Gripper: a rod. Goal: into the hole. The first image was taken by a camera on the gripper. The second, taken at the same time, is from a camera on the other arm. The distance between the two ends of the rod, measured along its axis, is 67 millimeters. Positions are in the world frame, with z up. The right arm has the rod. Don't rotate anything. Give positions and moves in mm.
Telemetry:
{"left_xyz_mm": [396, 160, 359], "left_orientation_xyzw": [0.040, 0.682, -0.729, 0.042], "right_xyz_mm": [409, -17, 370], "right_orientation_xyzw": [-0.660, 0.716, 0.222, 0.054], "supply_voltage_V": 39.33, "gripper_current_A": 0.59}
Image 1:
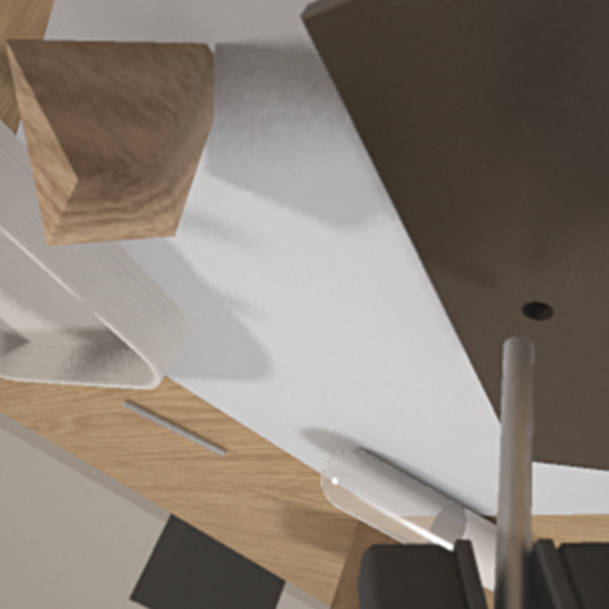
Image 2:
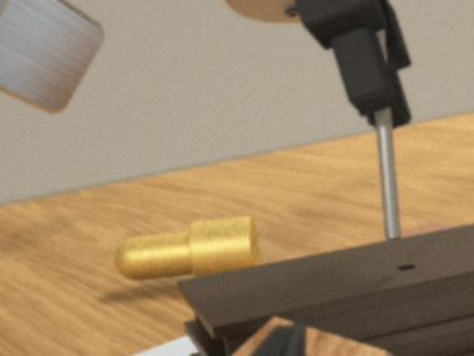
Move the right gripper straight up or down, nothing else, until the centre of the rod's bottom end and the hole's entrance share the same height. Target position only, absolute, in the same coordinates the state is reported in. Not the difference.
[409, -17, 360]
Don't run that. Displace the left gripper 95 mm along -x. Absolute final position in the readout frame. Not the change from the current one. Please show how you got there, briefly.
Now at [396, 160, 359]
Move by [-95, 0, 0]
x: 396 - 95 = 301
y: 160 + 0 = 160
z: 359 + 0 = 359
Answer: [301, 160, 359]
